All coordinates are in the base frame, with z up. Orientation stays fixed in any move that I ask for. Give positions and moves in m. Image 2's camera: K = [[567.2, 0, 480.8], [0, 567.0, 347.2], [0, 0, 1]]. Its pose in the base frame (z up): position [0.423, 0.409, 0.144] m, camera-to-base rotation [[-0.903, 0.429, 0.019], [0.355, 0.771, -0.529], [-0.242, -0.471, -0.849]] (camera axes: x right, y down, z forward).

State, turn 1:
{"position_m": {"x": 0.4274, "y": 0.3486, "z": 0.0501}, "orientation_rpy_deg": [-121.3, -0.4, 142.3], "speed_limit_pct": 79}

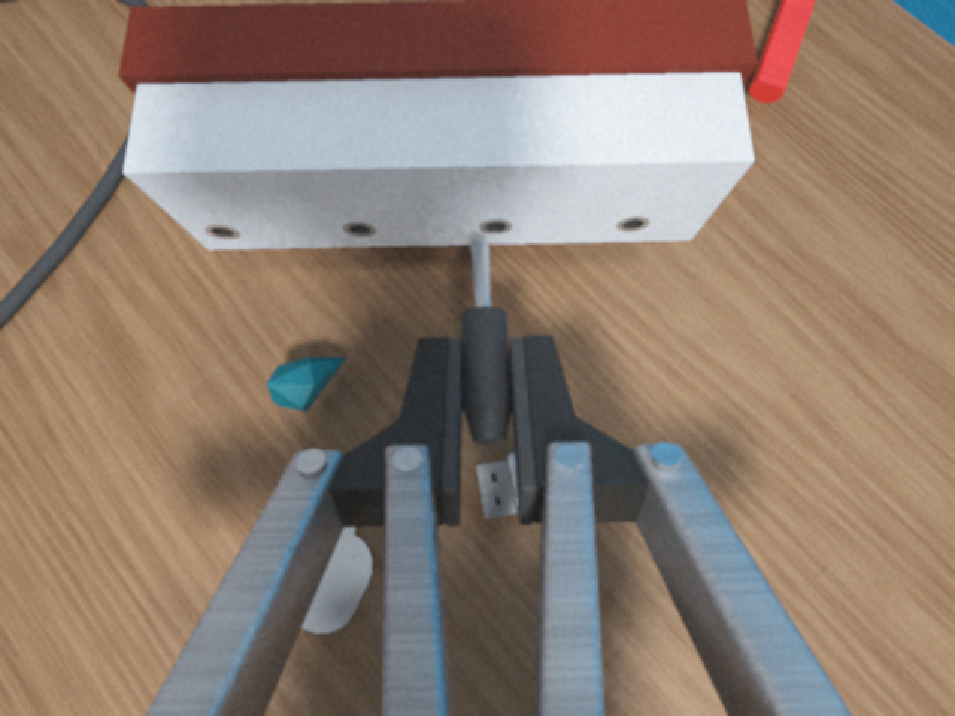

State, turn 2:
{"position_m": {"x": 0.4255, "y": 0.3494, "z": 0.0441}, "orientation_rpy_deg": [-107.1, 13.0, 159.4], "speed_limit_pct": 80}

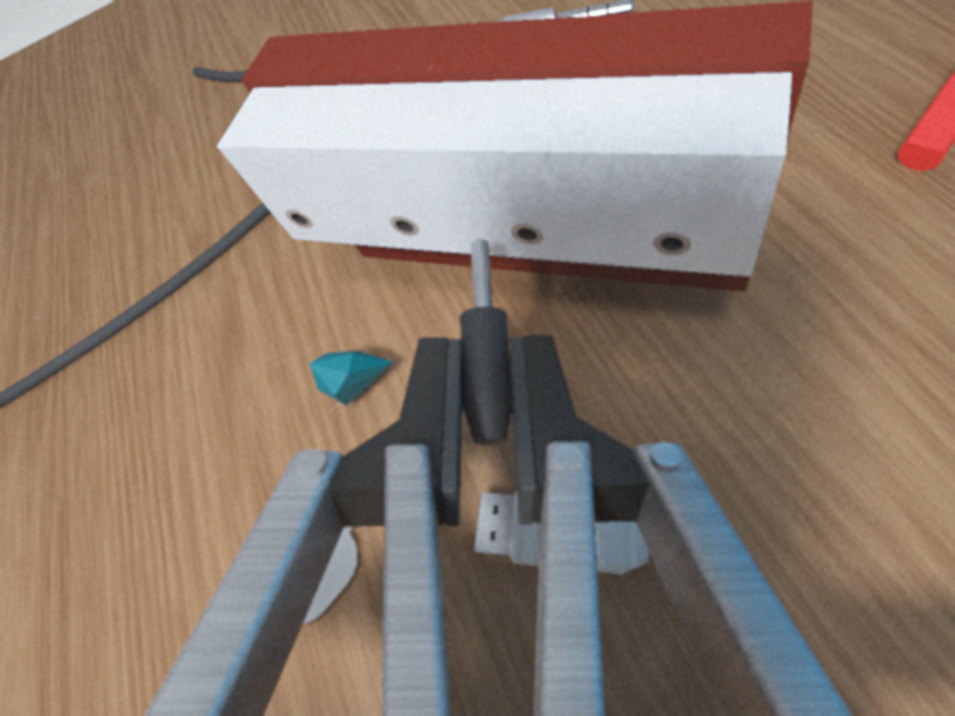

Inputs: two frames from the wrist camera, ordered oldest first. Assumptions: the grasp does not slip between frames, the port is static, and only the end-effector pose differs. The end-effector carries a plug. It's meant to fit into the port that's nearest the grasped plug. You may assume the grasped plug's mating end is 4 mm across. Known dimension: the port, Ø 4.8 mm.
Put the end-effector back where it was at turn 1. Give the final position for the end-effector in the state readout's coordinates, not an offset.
{"x": 0.4274, "y": 0.3486, "z": 0.0501}
